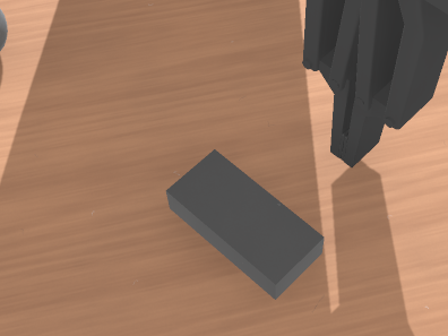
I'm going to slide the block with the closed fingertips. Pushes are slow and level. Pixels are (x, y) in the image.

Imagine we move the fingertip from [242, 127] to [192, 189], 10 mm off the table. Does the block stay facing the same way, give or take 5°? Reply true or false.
false
